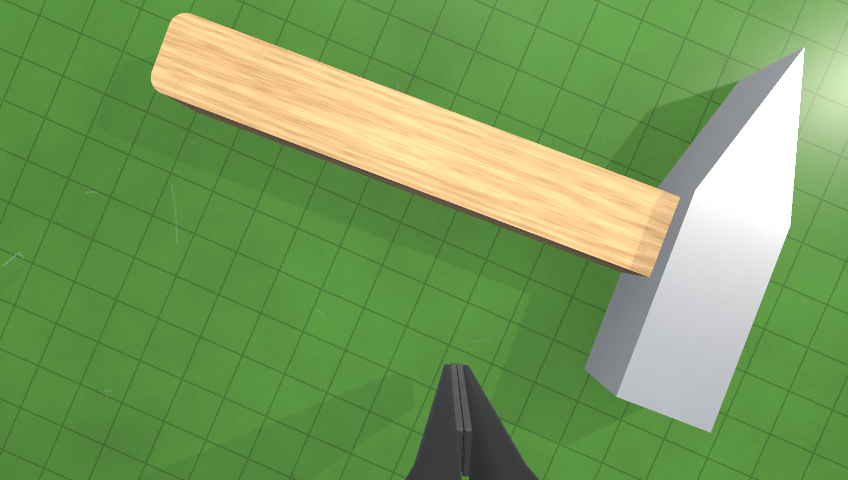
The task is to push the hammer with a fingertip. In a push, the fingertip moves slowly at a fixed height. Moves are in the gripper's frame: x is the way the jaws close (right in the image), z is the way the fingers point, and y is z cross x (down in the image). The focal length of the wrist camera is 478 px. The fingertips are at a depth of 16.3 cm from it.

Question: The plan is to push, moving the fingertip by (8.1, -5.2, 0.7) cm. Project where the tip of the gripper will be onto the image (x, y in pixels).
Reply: (700, 236)

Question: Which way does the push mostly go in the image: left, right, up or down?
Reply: right

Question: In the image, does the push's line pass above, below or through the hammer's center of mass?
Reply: Through it

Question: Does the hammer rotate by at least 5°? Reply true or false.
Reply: false

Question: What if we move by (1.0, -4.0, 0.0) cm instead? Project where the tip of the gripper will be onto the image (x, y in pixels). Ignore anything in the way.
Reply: (491, 266)

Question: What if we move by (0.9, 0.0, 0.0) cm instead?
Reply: (482, 382)

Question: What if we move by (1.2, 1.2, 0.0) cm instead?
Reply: (488, 416)

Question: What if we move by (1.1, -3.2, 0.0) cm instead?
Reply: (492, 291)

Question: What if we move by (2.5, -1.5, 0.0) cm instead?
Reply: (532, 342)
